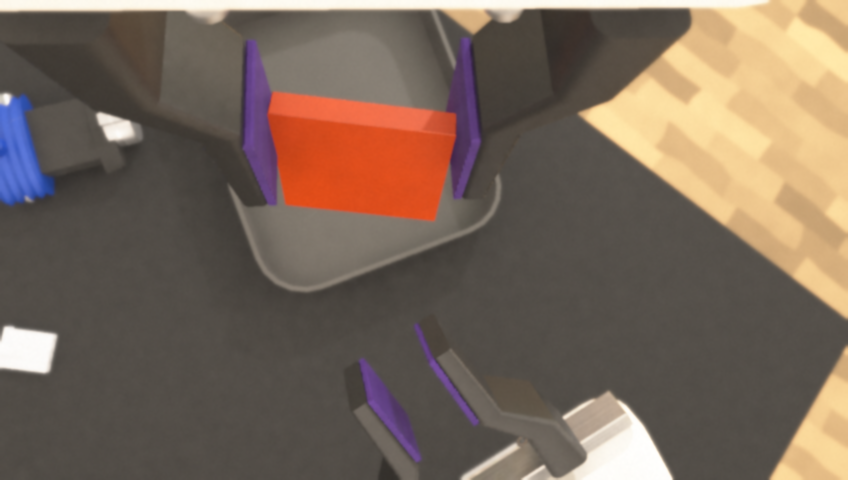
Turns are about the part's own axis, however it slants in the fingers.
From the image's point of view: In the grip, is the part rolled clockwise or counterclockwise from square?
Clockwise
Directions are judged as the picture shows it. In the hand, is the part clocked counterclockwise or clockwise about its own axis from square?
Clockwise
